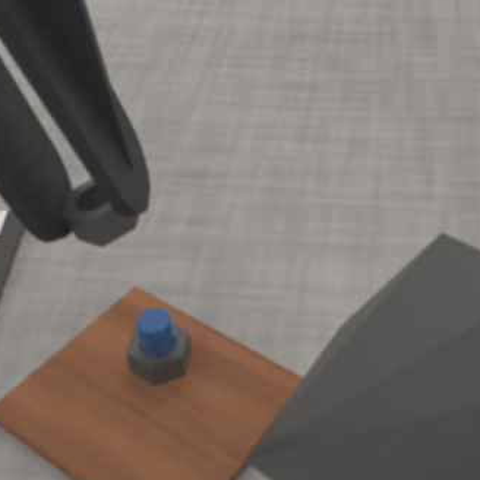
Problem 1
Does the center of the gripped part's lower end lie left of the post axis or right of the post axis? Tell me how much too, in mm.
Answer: Left, 4.5 mm
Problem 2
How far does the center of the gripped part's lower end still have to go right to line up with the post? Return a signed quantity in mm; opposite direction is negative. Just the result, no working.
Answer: 4.5
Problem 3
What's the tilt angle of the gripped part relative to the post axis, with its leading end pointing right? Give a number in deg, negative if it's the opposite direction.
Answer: 17
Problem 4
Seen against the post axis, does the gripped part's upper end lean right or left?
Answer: Left
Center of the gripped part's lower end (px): [111, 221]
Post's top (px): [153, 319]
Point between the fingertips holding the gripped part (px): [104, 211]
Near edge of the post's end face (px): [156, 332]
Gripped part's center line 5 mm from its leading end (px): [99, 203]
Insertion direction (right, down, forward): [0.07, 0.73, 0.68]
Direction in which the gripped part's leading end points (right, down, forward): [0.36, 0.68, 0.63]
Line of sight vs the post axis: 45 deg
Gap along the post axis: 29.5 mm
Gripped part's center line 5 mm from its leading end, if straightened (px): [107, 201]
